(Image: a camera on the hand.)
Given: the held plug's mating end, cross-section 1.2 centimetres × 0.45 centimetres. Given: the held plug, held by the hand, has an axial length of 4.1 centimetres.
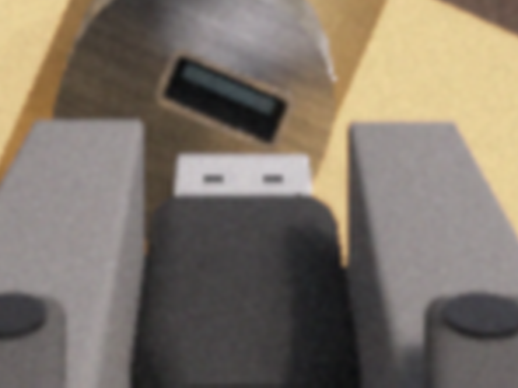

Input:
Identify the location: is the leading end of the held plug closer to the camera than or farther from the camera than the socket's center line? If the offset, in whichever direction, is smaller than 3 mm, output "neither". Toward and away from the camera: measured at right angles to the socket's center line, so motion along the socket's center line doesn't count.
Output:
neither
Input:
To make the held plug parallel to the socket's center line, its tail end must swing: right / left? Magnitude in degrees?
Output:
0°
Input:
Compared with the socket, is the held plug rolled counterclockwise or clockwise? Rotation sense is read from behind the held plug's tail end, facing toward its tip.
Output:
Counterclockwise
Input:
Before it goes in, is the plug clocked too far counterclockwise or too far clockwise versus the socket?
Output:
counterclockwise
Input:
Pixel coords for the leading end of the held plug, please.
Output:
(242, 178)
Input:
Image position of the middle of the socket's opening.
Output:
(225, 99)
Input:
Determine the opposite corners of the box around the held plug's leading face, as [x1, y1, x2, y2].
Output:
[177, 154, 307, 203]
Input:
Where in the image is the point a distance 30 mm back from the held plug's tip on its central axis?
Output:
(245, 340)
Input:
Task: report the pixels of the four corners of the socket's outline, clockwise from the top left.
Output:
(179, 53), (290, 101), (271, 146), (160, 97)
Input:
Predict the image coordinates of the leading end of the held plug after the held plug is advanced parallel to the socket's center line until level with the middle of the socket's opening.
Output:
(242, 117)
